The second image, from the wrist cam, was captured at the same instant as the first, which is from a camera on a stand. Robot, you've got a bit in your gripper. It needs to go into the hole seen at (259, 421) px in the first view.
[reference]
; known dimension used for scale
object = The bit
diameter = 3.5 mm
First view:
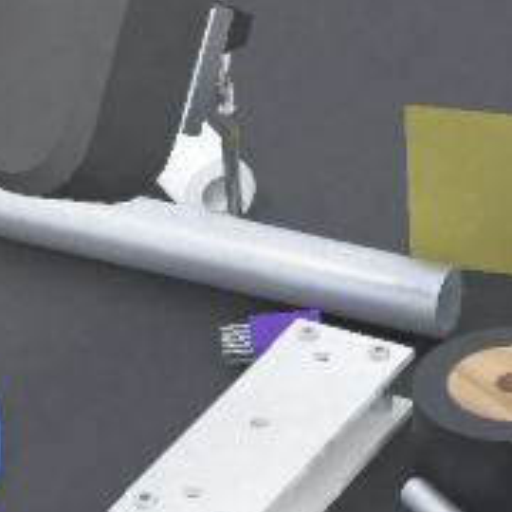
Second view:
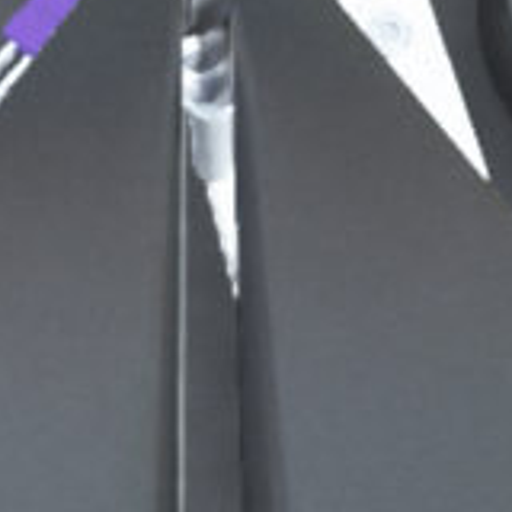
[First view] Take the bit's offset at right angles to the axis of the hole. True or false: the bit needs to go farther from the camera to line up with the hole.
False

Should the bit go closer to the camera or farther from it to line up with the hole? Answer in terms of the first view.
Closer

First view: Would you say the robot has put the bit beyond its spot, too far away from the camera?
Yes

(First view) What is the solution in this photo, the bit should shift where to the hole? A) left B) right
B
